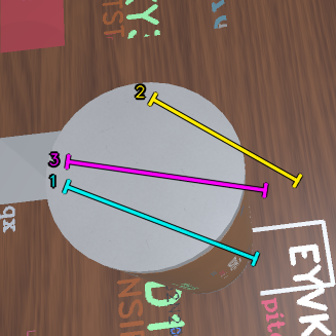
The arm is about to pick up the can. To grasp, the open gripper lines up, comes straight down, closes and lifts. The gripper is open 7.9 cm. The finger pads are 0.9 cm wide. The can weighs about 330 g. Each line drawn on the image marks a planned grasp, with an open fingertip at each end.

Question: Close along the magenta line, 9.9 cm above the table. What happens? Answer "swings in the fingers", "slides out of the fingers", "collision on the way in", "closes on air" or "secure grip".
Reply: secure grip
